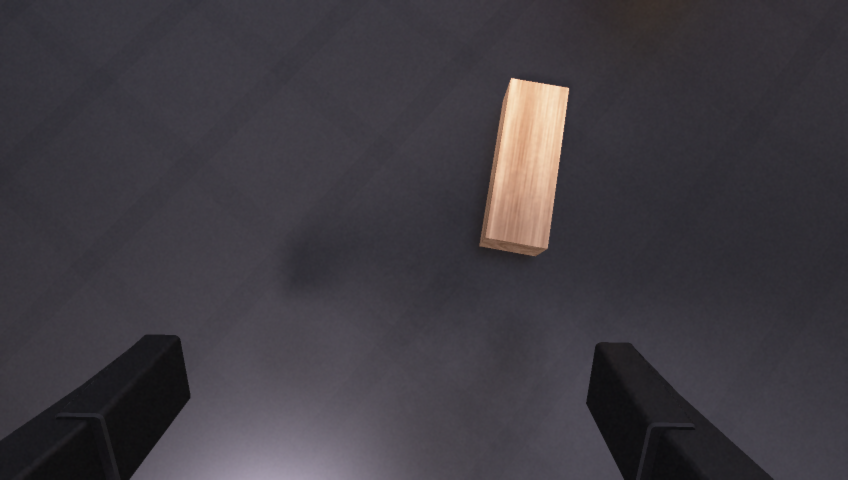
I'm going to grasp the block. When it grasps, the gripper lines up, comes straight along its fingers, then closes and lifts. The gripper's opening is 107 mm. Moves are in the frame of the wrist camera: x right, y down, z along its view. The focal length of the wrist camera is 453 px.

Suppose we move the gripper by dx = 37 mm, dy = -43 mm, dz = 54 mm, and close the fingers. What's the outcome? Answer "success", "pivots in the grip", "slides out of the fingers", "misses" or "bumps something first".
success

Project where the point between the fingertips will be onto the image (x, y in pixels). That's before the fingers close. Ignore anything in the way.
(496, 218)

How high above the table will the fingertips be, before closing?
8 mm
